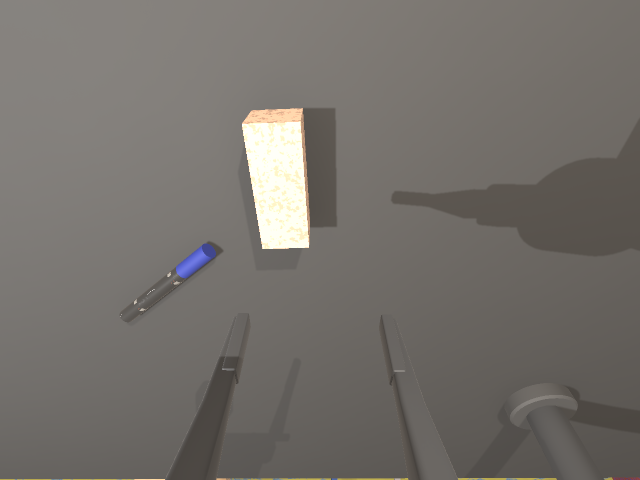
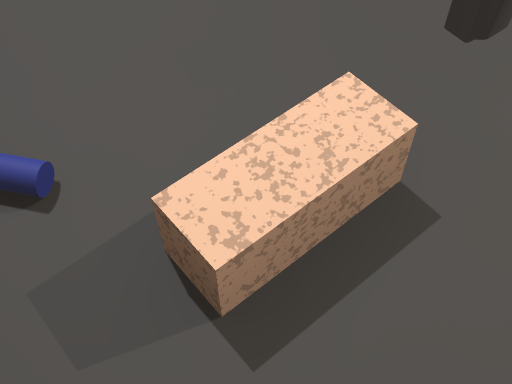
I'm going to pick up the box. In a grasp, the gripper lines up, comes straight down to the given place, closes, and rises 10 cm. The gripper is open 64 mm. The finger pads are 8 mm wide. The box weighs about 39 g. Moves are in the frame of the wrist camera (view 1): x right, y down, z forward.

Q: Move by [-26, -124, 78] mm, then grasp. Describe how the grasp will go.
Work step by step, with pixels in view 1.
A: Open fingertips: [237, 124] and [324, 125]
Their height above the table: 17 mm
Way in: clear.
The fingers overlap it by 22 mm from their tips.
Width at the pads: 38 mm
Once gripped, the pads press on it head-on.
Weight: about 39 g
Center of mass: [281, 182], 44 mm horizontally from the middle of where it's gripped
The pads can hold that.
Answer: It's held firmly, and lifts cleanly.
